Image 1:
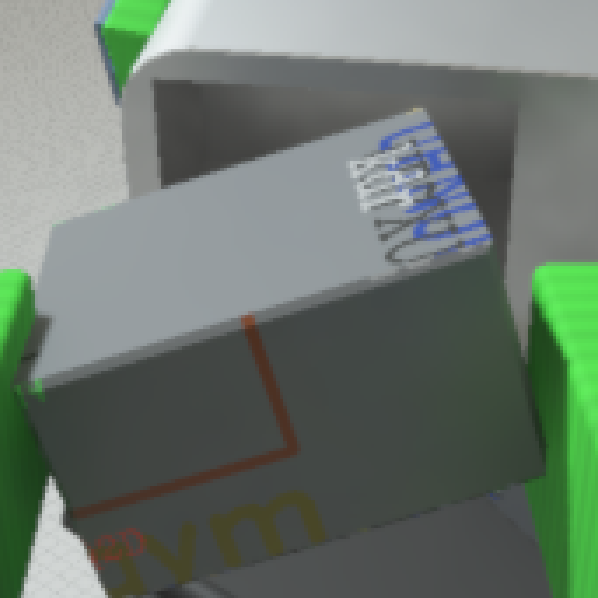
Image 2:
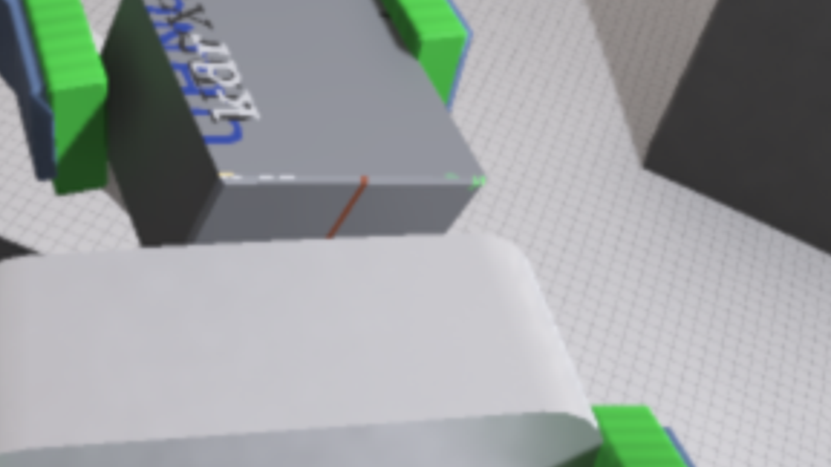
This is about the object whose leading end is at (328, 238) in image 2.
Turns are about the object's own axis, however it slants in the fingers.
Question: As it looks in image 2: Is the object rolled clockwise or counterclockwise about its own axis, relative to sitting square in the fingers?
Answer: clockwise
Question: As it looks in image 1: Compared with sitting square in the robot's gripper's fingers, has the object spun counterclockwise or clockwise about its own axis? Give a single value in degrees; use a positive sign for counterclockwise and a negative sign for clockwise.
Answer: 17
